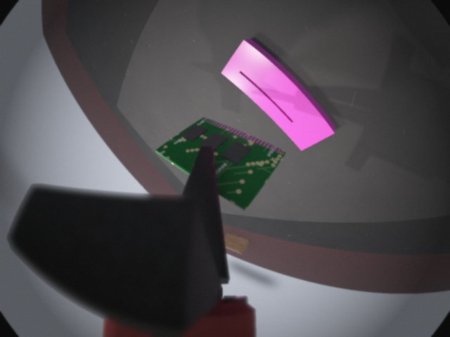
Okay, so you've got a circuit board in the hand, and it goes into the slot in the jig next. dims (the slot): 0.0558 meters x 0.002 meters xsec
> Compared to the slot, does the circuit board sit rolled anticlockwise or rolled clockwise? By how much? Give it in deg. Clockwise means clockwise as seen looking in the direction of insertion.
35° anticlockwise
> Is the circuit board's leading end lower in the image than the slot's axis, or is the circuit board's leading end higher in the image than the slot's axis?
Lower
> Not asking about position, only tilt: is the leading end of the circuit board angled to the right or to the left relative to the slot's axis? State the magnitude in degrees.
8° right
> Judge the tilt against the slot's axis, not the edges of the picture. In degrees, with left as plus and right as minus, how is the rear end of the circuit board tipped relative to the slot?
+8°
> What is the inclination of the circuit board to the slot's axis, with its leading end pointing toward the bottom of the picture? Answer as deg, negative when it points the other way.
2
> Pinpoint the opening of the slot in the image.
(267, 96)
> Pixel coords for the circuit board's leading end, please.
(240, 132)
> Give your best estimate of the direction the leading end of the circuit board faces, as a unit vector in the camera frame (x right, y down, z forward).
[0.61, -0.61, 0.51]
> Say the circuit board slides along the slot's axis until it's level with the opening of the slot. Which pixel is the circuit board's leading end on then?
(267, 99)
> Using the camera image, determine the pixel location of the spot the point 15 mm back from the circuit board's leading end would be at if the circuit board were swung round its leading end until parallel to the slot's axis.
(227, 148)
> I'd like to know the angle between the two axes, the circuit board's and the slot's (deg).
8
